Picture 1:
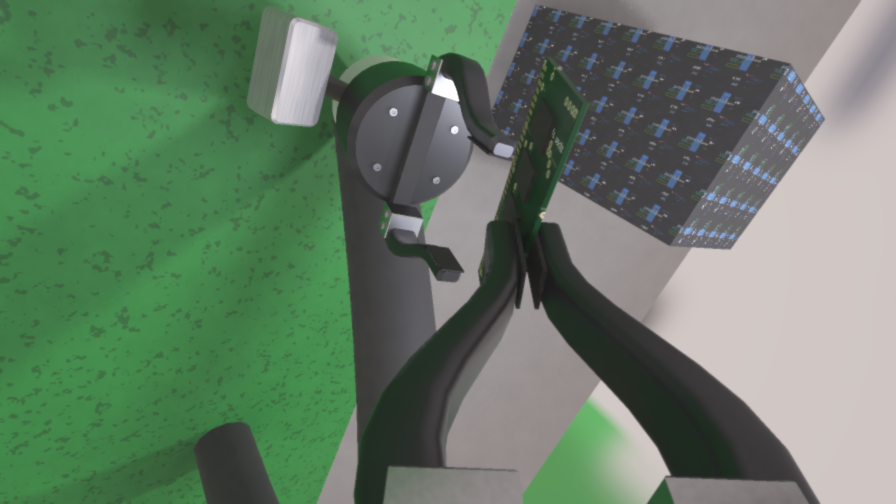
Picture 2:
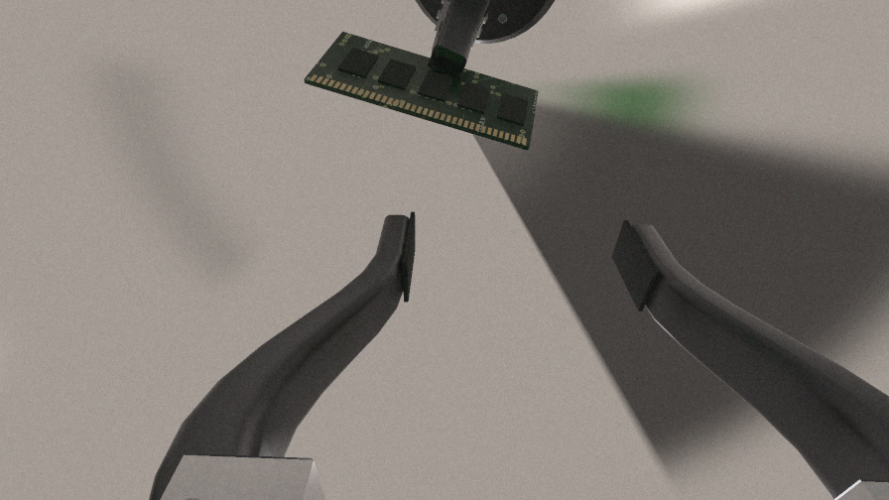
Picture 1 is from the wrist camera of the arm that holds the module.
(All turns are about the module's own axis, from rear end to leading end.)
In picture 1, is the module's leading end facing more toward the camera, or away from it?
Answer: Away
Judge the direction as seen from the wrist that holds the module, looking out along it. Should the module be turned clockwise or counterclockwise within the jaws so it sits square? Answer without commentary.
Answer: Counterclockwise
